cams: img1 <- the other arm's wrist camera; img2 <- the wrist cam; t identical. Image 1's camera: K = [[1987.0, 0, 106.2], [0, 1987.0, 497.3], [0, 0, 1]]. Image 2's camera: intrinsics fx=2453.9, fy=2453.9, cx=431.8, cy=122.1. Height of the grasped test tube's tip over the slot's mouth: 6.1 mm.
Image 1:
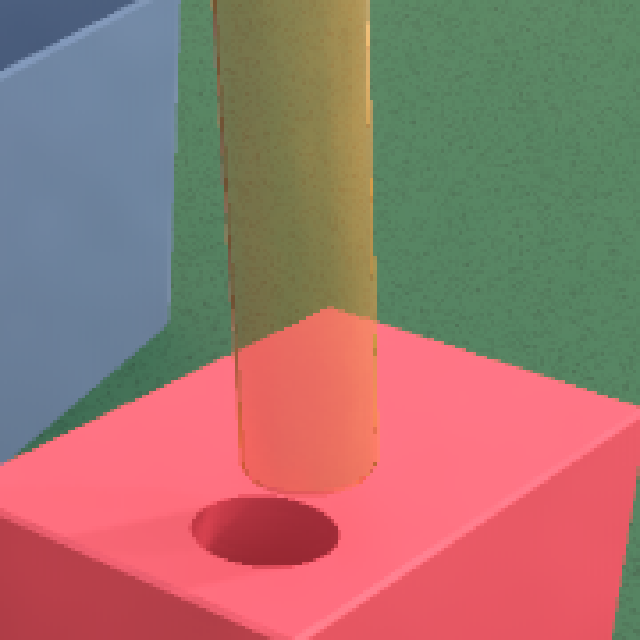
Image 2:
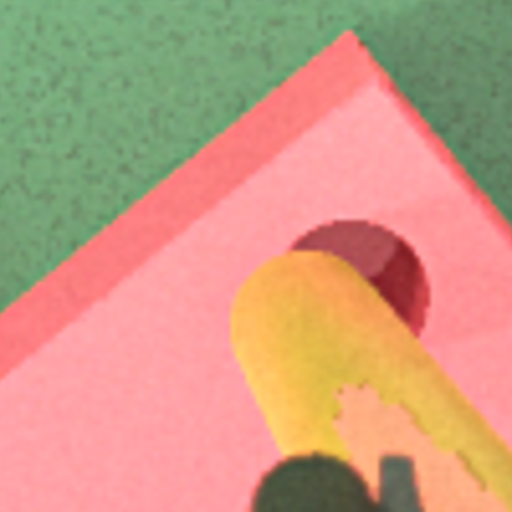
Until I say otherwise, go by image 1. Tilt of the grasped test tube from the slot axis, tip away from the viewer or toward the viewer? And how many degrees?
1° away
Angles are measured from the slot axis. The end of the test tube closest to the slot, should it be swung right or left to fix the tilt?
It should be swung left.
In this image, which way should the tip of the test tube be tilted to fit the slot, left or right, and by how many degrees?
Left, 6 degrees
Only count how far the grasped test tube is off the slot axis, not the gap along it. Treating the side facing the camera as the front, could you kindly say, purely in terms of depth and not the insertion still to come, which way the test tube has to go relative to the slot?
Toward the front
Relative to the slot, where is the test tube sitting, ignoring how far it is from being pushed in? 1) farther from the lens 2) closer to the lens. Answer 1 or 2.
1
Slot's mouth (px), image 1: (264, 530)
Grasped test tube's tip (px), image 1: (309, 466)
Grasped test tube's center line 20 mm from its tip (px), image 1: (301, 276)
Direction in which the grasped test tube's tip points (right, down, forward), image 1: [0.09, 0.88, 0.48]
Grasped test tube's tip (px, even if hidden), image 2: (303, 322)
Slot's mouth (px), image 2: (350, 297)
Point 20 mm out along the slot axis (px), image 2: (359, 337)
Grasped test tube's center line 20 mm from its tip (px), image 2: (333, 368)
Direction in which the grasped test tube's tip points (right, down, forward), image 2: [-0.17, -0.11, 0.98]
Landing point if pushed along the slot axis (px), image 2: (302, 311)
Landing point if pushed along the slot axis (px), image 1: (305, 521)
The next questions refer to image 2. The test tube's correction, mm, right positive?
4.4 mm
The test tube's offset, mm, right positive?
-4.4 mm
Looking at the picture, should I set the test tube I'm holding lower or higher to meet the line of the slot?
higher
